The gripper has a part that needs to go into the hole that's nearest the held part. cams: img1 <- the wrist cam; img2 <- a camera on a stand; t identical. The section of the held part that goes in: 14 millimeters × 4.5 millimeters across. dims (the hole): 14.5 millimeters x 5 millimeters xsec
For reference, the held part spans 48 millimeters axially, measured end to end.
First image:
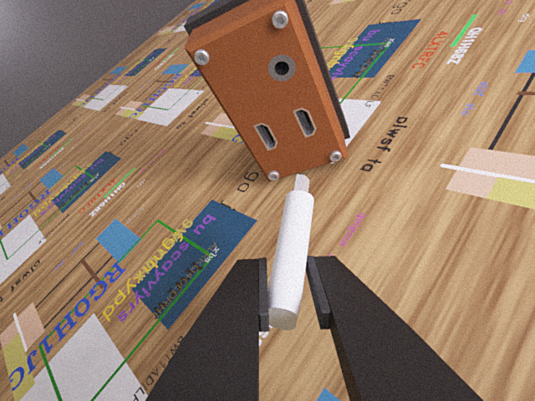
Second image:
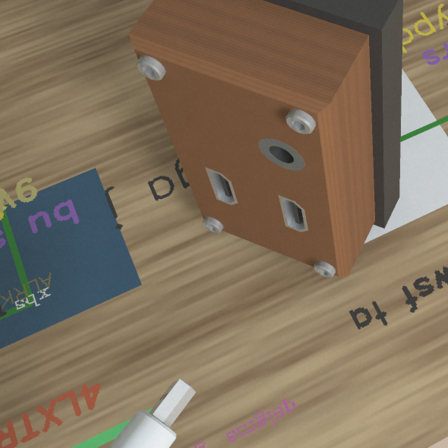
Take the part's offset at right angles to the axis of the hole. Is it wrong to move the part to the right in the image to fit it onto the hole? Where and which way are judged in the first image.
No

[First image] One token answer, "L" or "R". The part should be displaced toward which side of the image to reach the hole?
R

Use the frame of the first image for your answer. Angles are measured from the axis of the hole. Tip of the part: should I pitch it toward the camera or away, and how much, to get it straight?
Away, 3.0°

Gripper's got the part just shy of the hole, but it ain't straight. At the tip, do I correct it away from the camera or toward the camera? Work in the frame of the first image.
Away

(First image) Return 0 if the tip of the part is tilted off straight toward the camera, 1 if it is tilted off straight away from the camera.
0

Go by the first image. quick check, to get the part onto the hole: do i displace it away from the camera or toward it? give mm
away from the camera, 5.3 mm

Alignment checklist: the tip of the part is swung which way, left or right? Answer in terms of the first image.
right

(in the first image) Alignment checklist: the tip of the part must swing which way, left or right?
left

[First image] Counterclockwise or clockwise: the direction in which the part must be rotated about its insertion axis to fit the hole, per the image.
counterclockwise
